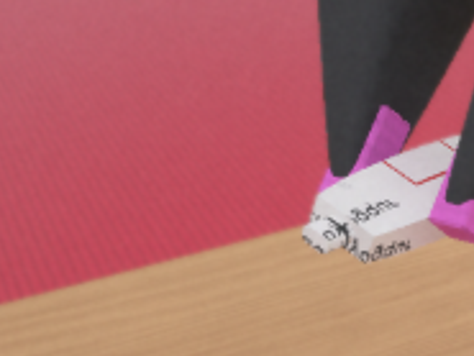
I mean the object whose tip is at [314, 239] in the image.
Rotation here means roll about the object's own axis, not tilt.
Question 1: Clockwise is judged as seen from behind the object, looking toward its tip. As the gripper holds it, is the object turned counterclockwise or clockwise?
Counterclockwise
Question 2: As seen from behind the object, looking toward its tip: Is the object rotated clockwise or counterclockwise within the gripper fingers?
Counterclockwise
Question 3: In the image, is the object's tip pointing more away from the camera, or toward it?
Toward
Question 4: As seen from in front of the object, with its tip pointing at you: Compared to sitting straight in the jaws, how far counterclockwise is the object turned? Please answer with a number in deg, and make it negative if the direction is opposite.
-21.8
